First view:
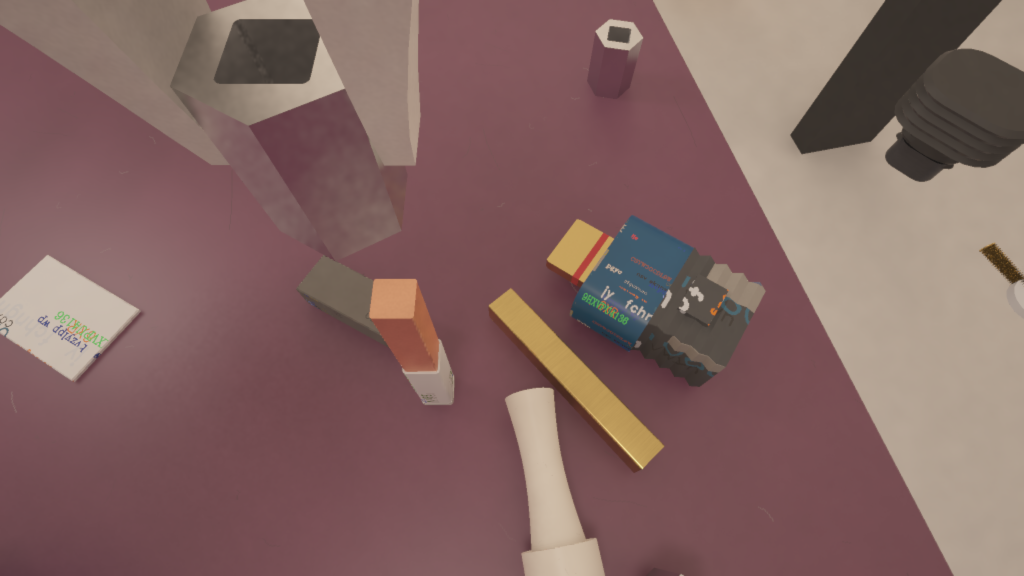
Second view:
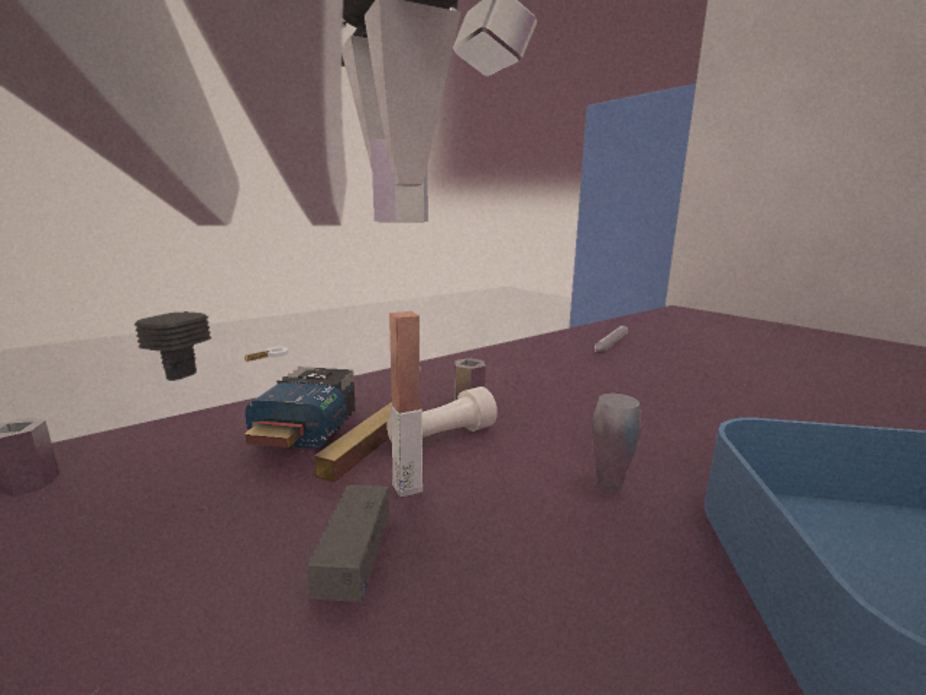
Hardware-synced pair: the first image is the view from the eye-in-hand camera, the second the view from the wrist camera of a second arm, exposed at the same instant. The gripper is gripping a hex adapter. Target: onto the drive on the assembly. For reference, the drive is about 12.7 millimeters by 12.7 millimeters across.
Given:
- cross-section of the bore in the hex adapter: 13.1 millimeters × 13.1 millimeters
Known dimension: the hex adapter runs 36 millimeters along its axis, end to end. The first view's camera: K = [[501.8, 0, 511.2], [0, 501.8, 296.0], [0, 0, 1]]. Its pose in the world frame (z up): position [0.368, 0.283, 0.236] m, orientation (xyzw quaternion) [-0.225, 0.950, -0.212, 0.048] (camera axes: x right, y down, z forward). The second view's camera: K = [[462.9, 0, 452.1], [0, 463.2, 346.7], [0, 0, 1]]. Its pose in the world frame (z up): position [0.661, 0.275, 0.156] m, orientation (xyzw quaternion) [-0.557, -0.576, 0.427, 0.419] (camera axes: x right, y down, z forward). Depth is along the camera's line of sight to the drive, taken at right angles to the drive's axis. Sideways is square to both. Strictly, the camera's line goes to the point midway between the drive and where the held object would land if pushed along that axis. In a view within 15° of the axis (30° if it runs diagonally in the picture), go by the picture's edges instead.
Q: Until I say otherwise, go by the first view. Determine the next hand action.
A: It's lined up and straight, so slide it straight on.
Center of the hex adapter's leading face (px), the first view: (346, 202)
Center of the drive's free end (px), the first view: (393, 298)
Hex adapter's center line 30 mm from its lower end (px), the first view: (287, 85)
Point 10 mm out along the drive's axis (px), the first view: (385, 282)
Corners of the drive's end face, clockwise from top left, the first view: (374, 278), (417, 278), (413, 318), (368, 318)
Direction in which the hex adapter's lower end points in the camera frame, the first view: [0.00, 0.42, 0.91]
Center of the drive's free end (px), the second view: (403, 314)
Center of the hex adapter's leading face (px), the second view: (401, 221)
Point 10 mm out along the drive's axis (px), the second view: (403, 295)
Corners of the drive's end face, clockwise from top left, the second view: (388, 313), (411, 311), (419, 315), (396, 317)
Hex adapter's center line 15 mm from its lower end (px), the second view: (401, 189)
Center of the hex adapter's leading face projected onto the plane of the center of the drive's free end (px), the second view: (403, 314)
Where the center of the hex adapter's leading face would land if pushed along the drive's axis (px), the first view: (393, 298)
